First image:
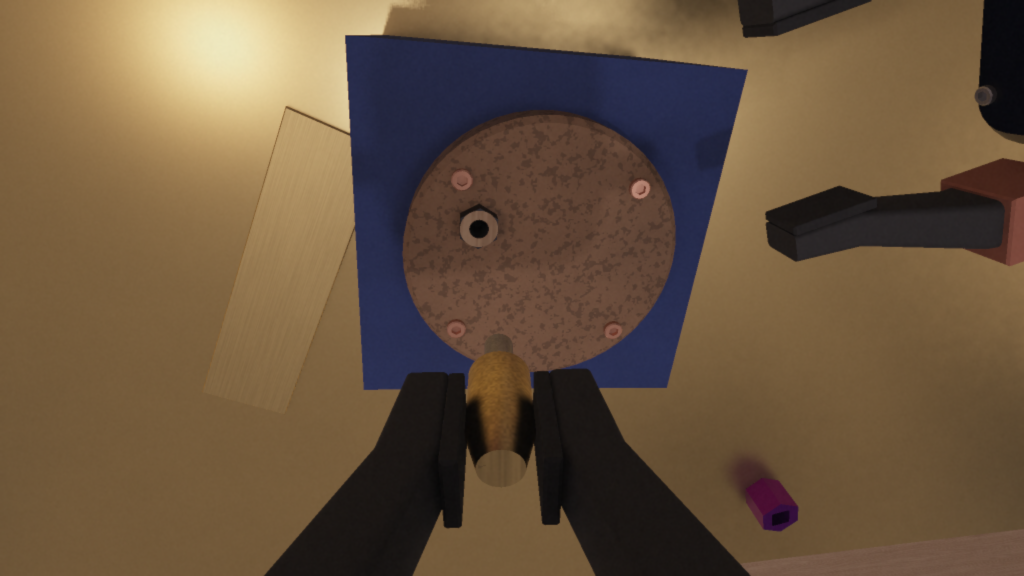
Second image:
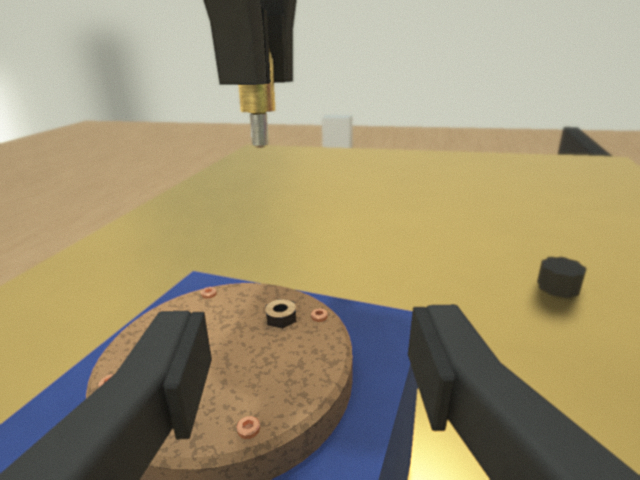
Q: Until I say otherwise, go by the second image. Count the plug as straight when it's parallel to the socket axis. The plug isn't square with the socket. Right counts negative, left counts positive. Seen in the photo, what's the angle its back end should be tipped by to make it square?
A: 2°
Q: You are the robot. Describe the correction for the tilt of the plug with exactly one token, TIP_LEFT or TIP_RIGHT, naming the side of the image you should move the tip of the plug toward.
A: TIP_RIGHT
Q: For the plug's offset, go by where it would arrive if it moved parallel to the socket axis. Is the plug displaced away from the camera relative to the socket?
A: Yes
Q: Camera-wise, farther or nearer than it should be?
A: Farther
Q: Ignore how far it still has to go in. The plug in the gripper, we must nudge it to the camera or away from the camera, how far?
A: To the camera, 1 mm.
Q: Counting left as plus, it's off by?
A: 1 mm
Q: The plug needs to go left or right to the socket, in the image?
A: Right
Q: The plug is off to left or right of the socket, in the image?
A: Left
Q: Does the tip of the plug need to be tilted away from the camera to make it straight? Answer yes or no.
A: yes
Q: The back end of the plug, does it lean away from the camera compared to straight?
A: Yes
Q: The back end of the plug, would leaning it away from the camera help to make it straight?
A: No
